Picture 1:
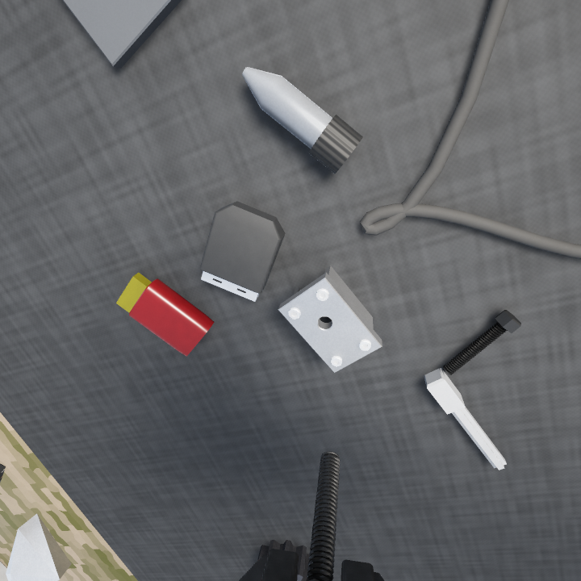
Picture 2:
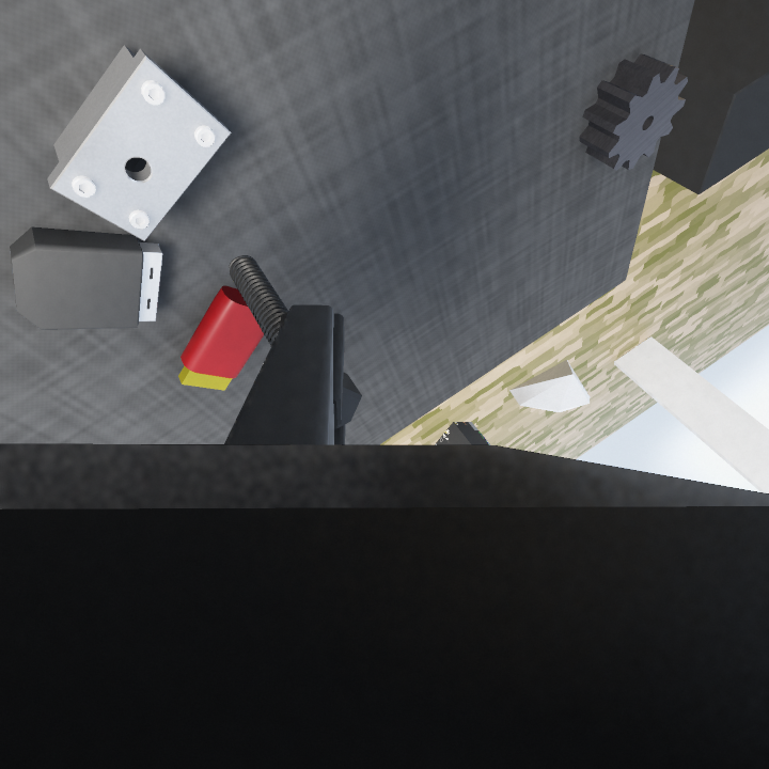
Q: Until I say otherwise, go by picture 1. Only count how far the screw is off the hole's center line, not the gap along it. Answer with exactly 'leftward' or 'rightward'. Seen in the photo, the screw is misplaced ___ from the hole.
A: rightward
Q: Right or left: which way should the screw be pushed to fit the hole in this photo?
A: It should be pushed to the left.
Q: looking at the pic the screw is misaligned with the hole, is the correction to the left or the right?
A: to the left
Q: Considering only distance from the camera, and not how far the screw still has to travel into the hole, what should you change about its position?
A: Move it closer to the camera
